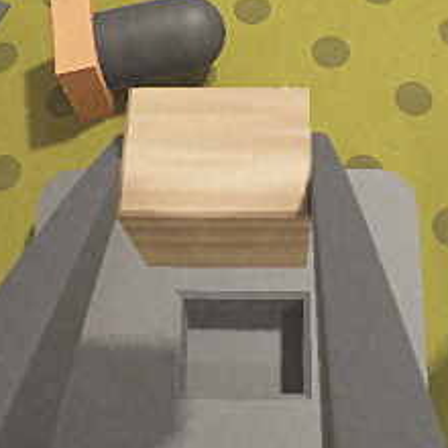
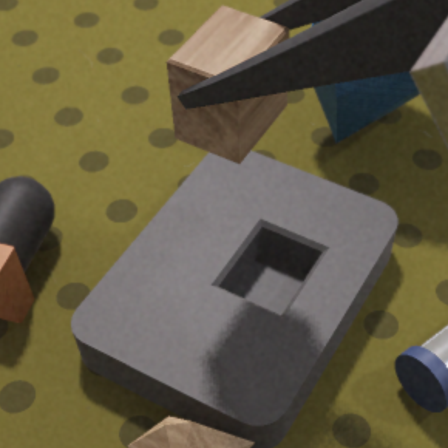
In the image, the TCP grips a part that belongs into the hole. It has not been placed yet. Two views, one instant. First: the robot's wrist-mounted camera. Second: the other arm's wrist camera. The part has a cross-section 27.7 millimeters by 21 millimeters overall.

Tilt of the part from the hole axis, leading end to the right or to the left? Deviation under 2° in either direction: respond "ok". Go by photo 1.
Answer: ok
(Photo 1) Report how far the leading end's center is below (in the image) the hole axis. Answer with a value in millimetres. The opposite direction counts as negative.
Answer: -14
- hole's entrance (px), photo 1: (241, 344)
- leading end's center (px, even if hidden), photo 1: (228, 212)
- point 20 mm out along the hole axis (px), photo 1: (236, 329)
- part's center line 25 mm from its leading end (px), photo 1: (216, 153)
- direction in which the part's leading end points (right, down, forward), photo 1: [0.00, 0.41, 0.91]
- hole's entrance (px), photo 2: (271, 266)
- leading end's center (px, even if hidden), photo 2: (232, 123)
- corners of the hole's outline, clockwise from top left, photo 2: (262, 223), (323, 248), (281, 312), (217, 283)
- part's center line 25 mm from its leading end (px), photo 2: (229, 49)
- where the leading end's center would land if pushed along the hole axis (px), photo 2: (236, 249)
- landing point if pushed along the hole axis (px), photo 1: (244, 289)
